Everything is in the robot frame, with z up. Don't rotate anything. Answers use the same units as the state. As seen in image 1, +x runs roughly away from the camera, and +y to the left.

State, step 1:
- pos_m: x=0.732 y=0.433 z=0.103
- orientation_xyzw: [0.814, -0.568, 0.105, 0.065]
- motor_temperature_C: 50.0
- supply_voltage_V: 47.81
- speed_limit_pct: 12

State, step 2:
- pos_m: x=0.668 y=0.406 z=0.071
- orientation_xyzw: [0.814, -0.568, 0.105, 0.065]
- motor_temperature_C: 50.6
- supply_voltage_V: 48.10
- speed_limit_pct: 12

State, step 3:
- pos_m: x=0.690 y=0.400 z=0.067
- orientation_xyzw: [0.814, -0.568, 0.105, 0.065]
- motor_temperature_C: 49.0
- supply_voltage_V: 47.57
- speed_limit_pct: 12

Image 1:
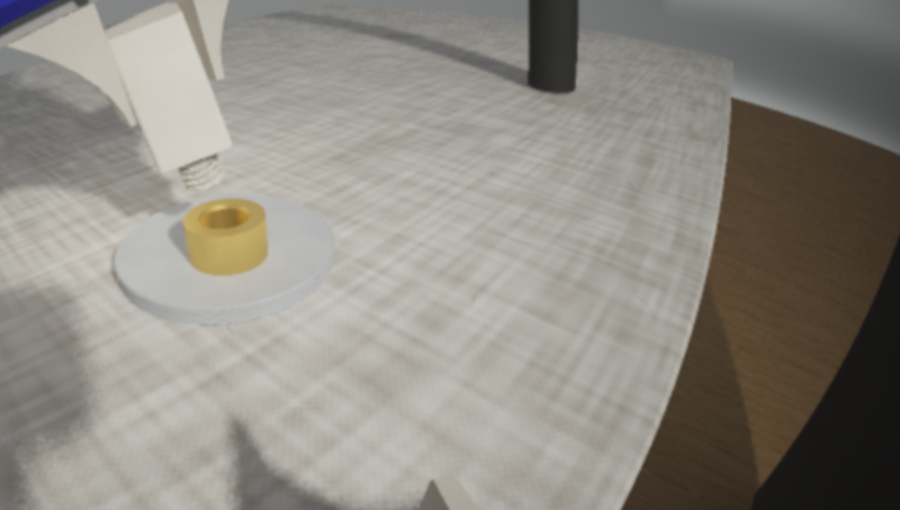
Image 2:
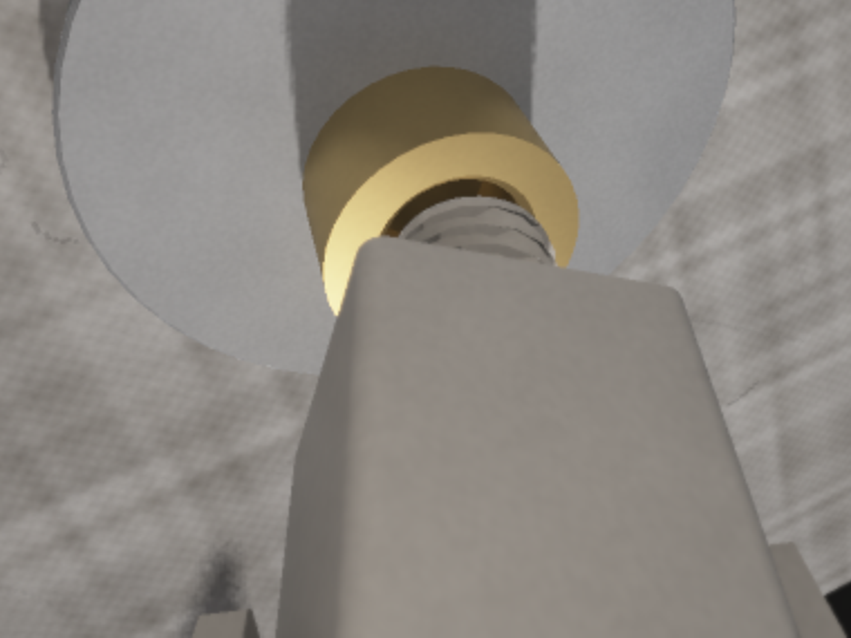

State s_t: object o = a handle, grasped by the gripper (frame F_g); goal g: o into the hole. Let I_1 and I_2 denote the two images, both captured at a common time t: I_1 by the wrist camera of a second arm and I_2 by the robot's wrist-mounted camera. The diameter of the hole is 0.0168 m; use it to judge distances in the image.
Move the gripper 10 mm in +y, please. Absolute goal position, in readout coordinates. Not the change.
x=0.690 y=0.410 z=0.067

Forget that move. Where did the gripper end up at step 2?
x=0.668 y=0.406 z=0.071

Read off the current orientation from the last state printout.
[0.814, -0.568, 0.105, 0.065]
